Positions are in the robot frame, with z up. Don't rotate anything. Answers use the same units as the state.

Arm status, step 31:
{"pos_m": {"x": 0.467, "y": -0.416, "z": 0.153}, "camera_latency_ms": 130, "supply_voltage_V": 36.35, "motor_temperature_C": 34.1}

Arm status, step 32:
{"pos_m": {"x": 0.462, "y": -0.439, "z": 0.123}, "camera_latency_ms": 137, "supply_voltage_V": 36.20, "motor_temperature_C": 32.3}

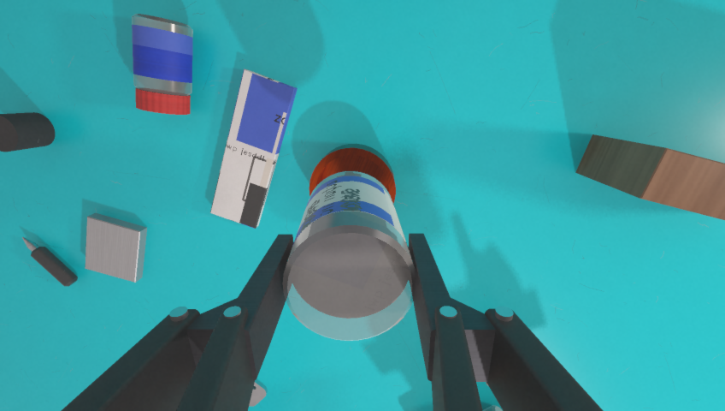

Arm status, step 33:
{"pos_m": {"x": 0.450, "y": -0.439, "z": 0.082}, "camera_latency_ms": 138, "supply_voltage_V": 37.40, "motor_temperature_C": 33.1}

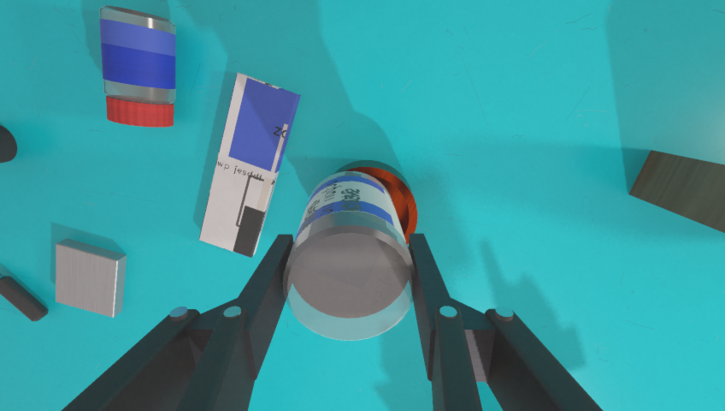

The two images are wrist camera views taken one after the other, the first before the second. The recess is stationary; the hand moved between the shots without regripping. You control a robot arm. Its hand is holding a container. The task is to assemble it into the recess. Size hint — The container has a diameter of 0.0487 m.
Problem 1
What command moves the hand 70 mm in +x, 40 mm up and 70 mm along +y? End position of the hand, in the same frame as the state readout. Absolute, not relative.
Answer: {"x": 0.520, "y": -0.369, "z": 0.122}
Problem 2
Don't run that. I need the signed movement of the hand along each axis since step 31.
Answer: {"x": -0.017, "y": -0.023, "z": -0.071}
